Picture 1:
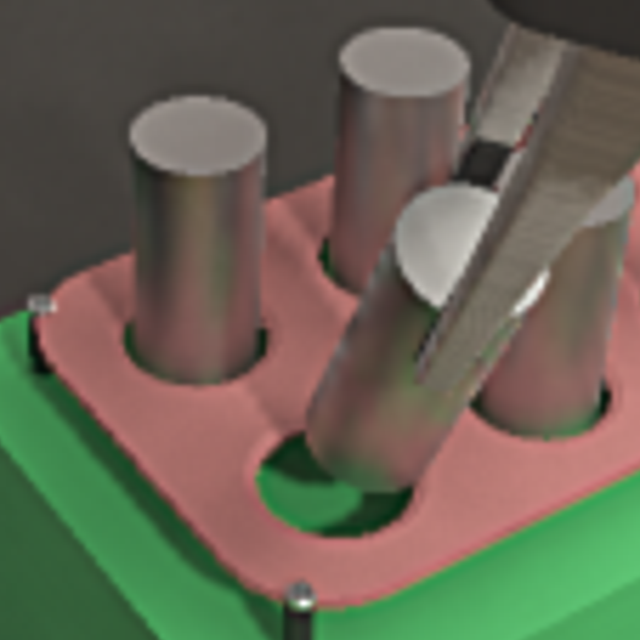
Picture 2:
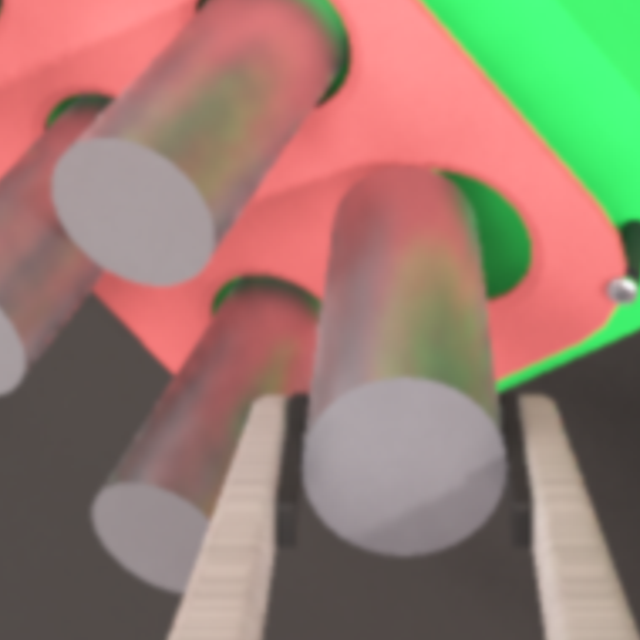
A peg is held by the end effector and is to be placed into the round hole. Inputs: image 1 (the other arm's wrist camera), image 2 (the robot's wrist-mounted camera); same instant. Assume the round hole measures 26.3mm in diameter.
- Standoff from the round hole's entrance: 5.8 mm
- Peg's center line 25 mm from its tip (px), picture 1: (411, 358)
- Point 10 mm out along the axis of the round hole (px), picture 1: (338, 431)
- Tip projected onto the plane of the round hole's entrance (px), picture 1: (368, 456)
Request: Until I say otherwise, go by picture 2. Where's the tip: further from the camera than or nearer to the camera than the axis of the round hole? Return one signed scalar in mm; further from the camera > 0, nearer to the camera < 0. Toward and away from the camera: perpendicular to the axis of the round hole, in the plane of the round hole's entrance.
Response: -2.7
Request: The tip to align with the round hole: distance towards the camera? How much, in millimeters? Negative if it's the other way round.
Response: -2.7
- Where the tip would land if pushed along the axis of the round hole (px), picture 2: (415, 211)
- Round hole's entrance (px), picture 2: (449, 242)
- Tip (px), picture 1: (370, 430)
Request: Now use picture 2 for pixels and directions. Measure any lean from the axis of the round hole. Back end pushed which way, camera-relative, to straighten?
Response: Away from the camera.
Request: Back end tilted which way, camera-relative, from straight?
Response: Toward the camera.
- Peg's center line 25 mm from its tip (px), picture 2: (404, 318)
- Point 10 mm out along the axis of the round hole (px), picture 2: (431, 283)
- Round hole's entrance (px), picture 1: (335, 476)
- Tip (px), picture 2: (404, 233)
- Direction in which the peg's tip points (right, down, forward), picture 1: [-0.19, 0.53, 0.83]
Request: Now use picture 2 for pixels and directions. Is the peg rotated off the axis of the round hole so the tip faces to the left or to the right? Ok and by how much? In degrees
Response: 12° left
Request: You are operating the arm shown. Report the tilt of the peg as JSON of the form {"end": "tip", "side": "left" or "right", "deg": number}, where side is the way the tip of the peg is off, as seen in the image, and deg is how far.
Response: {"end": "tip", "side": "left", "deg": 12}
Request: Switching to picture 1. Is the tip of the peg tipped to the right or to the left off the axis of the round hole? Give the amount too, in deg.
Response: 12° left
